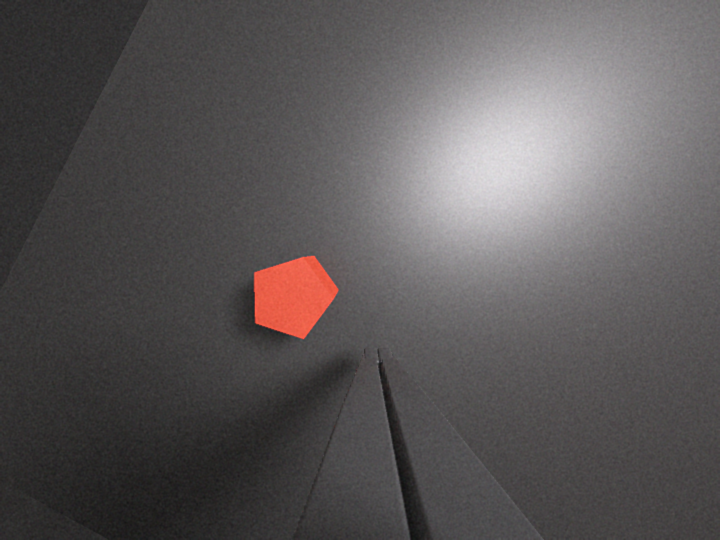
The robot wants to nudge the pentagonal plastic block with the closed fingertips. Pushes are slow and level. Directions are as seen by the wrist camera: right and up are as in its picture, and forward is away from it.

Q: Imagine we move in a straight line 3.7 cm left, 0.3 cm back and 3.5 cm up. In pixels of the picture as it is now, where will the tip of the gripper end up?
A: (315, 301)

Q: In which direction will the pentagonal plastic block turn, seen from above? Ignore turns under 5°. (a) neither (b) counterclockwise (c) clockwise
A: b
